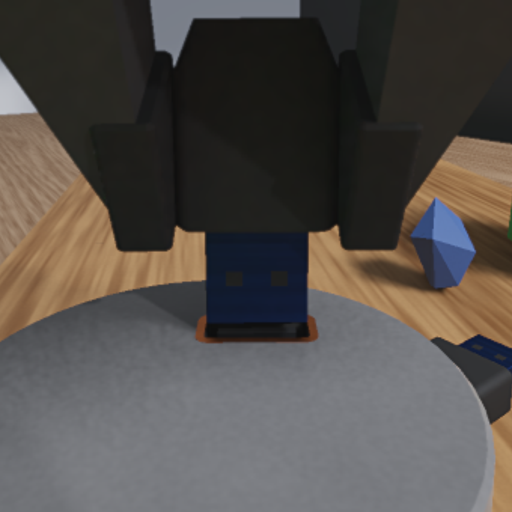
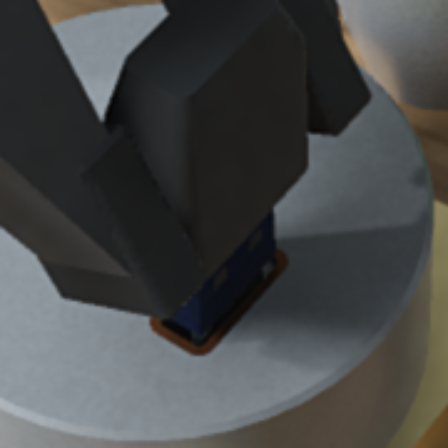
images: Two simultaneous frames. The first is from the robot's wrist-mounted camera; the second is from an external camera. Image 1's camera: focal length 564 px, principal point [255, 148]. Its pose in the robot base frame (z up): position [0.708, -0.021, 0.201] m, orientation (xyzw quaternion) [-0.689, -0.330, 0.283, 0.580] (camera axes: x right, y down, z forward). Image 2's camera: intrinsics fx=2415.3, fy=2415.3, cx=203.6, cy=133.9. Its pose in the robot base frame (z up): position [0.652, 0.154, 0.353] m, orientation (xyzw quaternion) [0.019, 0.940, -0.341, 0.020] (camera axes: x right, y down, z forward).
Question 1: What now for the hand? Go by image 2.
It's lined up and straight, so push it straight in.
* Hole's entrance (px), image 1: [256, 327]
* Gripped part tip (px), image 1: [257, 315]
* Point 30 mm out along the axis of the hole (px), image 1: [255, 80]
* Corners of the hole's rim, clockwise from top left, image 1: [206, 318], [306, 317], [310, 338], [203, 338]
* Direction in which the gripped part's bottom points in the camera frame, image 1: [0.01, 0.99, 0.17]
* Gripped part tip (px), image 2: [220, 284]
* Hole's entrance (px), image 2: [219, 291]
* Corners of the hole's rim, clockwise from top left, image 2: [237, 236], [280, 260], [200, 349], [157, 323]
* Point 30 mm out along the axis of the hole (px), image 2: [203, 83]
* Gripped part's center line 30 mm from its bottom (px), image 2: [204, 74]
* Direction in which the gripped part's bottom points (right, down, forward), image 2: [0.05, 0.64, 0.77]
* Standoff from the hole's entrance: 1 mm
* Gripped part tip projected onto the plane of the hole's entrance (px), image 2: [221, 293]
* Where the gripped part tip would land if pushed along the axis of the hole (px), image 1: [257, 326]

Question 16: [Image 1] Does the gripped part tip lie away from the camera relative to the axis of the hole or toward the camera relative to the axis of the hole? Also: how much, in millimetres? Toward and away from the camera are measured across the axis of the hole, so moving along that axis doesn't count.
0 mm
